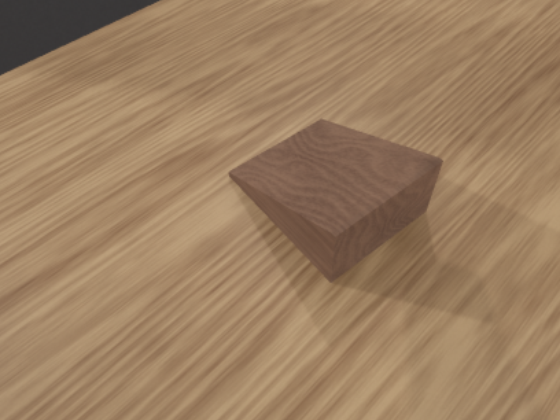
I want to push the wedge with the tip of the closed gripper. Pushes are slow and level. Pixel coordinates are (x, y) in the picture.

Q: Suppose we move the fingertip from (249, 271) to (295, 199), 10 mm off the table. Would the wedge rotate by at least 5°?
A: Yes
